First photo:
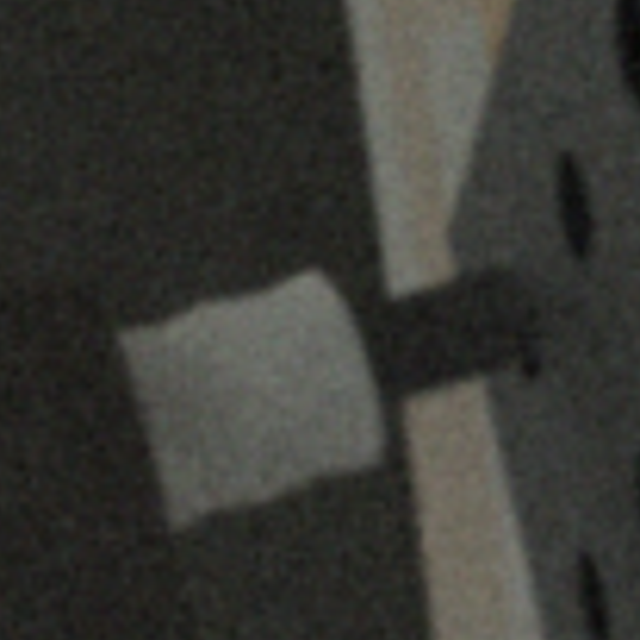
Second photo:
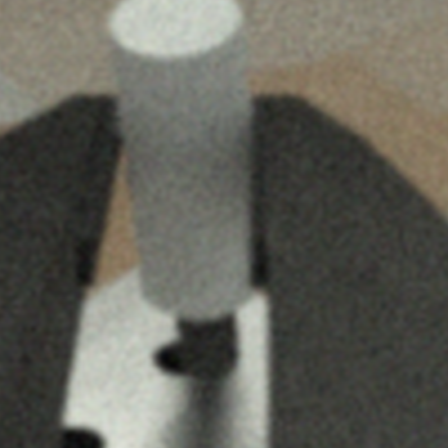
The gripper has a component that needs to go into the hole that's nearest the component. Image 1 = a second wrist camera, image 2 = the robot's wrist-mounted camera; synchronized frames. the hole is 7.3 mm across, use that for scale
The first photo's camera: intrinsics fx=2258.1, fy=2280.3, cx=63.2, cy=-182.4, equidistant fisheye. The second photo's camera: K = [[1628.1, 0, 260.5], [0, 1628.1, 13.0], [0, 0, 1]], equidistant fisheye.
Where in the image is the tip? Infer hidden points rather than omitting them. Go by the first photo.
(516, 310)
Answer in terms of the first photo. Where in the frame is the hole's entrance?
(524, 332)
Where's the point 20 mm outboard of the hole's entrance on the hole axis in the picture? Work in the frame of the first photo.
(240, 382)
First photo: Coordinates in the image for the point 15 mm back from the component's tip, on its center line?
(311, 378)
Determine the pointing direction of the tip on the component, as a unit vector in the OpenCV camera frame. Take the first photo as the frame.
[0.95, -0.24, 0.20]
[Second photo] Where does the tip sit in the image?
(210, 359)
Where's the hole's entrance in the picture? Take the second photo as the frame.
(183, 358)
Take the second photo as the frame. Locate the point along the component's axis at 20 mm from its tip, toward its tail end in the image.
(196, 225)
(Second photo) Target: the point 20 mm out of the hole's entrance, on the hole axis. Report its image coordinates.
(180, 207)
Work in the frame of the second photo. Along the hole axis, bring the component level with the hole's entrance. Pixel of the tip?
(210, 367)
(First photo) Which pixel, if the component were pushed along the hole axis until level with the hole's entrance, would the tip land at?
(531, 307)
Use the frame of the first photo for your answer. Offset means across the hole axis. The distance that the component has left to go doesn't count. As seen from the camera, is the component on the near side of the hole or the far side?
near
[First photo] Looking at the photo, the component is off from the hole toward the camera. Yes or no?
Yes
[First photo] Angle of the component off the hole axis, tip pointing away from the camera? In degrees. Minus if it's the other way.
6
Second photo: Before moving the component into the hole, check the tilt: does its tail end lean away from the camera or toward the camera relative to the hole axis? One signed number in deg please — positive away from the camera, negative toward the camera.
-9
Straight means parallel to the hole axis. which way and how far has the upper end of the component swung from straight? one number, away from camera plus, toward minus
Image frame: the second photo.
-9°
